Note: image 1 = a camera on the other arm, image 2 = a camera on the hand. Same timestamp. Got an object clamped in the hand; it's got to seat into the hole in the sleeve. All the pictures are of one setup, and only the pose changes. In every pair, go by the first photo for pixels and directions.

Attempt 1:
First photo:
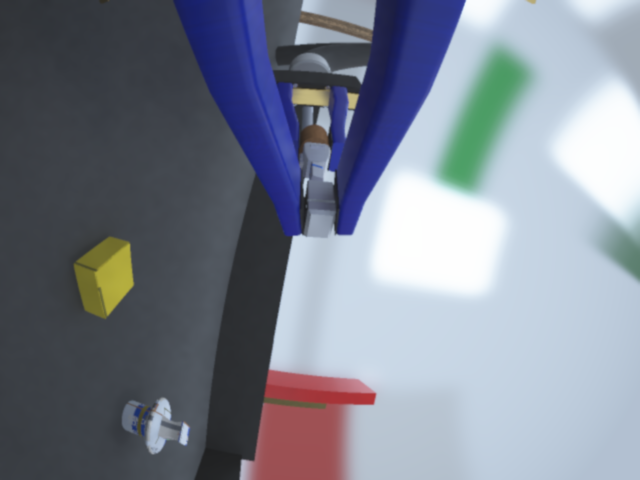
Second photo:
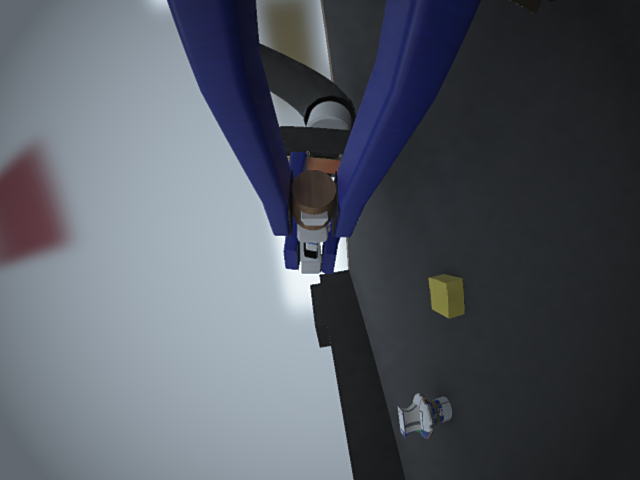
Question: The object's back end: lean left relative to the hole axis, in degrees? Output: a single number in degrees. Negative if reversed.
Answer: 0
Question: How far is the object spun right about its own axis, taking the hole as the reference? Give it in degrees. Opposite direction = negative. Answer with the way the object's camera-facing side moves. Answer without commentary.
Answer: 0
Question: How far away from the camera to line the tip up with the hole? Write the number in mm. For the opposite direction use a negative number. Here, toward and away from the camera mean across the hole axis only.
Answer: 0.1
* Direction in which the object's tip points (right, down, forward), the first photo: [0.03, 0.78, -0.63]

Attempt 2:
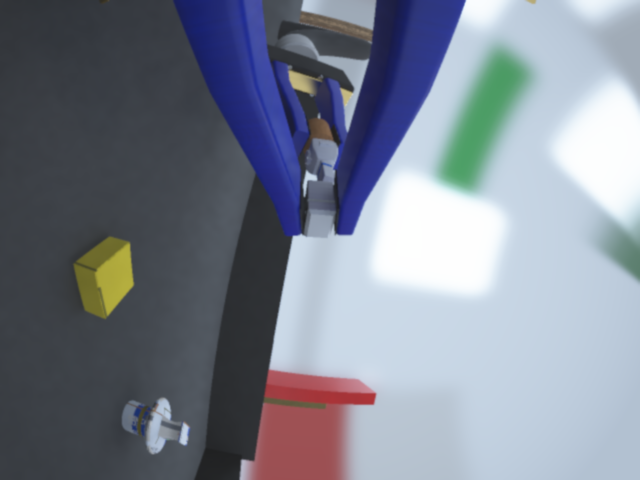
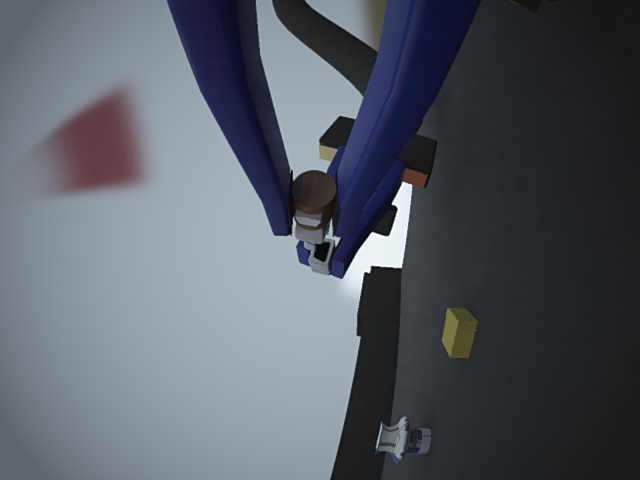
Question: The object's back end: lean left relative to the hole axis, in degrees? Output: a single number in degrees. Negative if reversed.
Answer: 5
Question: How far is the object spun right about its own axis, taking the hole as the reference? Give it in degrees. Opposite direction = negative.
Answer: 5
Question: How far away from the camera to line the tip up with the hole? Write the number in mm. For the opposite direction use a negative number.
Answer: -1.1
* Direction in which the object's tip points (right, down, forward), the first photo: [0.13, 0.83, -0.54]
